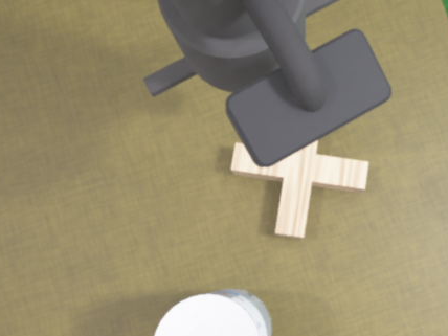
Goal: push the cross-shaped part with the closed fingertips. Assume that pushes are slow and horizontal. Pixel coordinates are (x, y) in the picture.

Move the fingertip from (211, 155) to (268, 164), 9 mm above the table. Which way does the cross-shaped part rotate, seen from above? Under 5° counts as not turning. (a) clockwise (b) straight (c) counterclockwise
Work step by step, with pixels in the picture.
In the picture, it goes mostly right.
The center of mass is at (300, 168).
The push's line passes through the center of mass.
Pushing right, through the center of mass, slides it with almost no turn.
Answer: b
